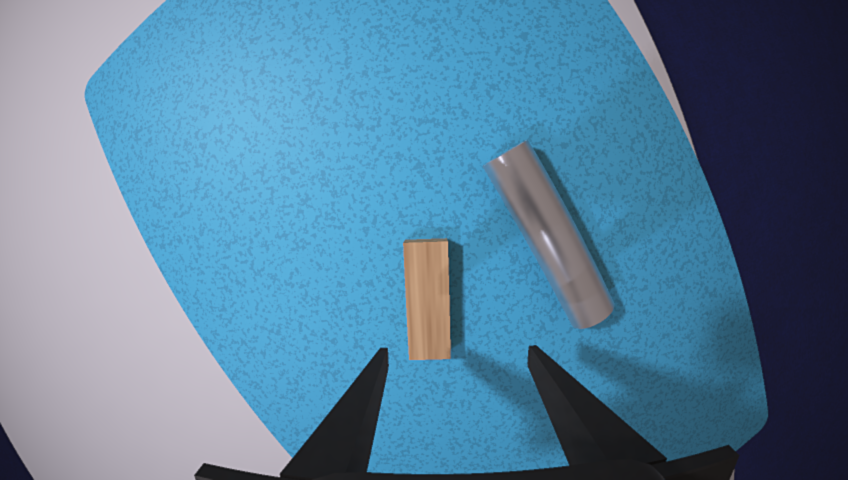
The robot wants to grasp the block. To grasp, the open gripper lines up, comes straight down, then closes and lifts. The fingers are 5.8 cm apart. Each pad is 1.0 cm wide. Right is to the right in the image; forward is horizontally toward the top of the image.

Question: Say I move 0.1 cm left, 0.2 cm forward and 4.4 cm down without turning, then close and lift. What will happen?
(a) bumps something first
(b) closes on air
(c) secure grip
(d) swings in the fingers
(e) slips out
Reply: c

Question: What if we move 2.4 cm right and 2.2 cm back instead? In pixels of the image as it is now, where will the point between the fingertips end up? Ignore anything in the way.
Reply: (512, 400)

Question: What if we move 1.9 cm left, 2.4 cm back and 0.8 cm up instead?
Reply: (412, 415)
